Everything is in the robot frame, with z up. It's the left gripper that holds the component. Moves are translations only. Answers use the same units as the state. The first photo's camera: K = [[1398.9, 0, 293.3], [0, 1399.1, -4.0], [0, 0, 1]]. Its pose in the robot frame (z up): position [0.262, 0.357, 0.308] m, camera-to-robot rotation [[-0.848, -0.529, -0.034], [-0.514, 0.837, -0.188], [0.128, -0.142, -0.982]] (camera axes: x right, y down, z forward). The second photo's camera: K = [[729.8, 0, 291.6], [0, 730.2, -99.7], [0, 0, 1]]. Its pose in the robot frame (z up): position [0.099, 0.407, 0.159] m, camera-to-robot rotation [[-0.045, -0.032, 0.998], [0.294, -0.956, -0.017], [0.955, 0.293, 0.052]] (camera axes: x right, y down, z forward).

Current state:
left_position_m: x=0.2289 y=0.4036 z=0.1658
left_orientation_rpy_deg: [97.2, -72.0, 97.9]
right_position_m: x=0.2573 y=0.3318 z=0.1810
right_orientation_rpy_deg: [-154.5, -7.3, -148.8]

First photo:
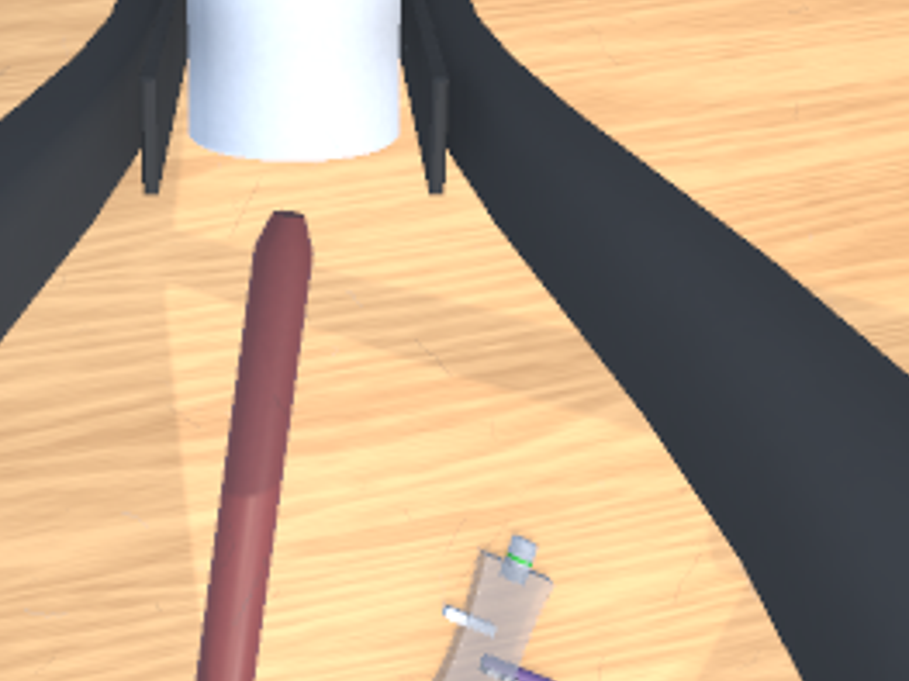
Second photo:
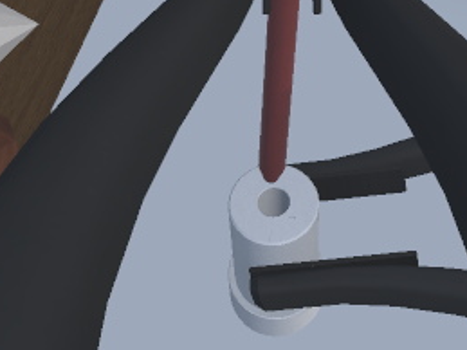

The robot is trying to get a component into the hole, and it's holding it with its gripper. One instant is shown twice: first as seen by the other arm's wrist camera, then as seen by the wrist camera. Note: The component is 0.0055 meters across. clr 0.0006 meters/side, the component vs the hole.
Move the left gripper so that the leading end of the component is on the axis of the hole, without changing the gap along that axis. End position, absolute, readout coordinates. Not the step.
x=0.2285 y=0.4035 z=0.1662
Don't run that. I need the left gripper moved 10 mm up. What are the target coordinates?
x=0.2289 y=0.4036 z=0.1758
